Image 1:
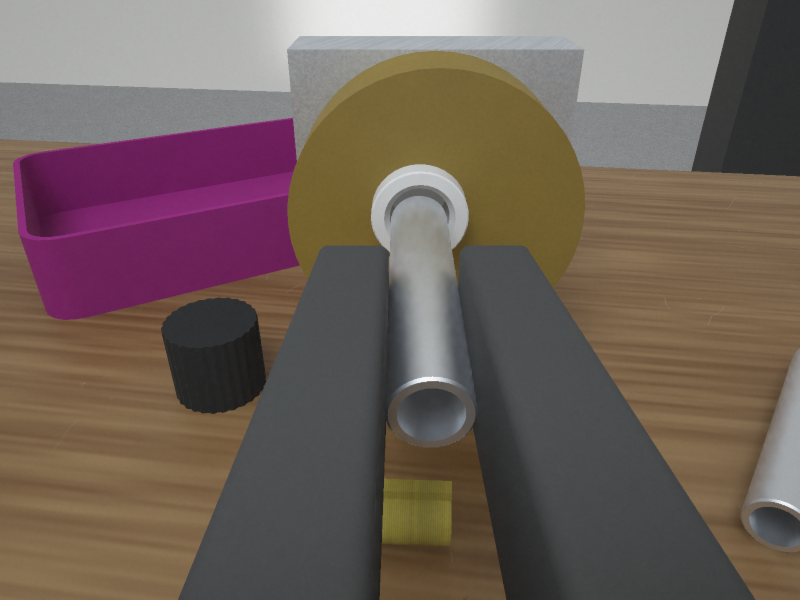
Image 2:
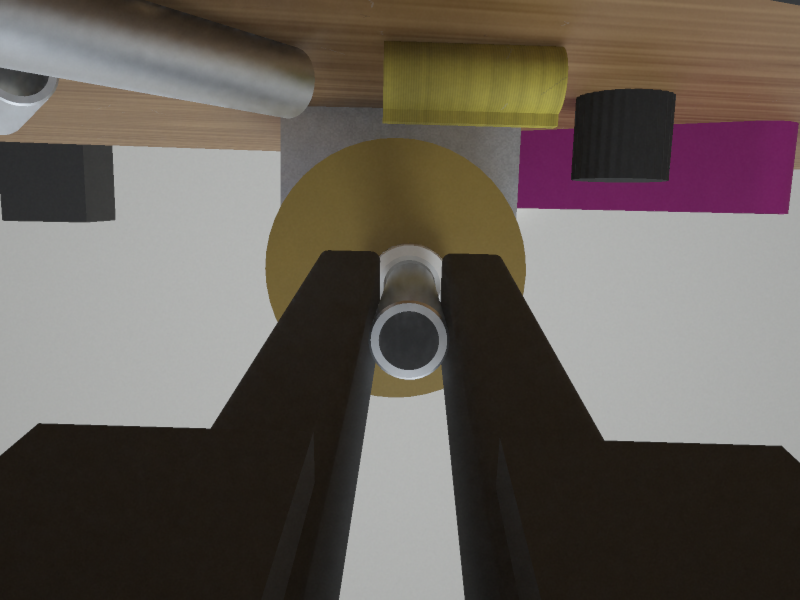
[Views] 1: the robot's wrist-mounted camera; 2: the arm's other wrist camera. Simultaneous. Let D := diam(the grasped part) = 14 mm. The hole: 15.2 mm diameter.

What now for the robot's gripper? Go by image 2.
It's lined up and straight, so guide it straight in.
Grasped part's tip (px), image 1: (418, 222)
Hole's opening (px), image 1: (419, 219)
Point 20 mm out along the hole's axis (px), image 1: (422, 255)
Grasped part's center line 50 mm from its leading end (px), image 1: (426, 335)
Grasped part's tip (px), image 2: (410, 287)
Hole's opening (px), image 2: (409, 286)
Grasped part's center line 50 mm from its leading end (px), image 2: (409, 318)
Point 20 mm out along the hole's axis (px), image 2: (408, 296)
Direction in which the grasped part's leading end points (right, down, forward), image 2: [0.02, -0.15, 0.99]
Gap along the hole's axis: 2 mm
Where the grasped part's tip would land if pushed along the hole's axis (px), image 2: (410, 286)
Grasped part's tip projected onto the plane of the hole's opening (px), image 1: (418, 219)

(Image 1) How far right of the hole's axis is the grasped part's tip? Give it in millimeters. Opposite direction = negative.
0

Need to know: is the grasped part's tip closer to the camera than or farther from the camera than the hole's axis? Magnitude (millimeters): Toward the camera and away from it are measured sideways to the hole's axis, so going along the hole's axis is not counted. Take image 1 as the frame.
0 mm
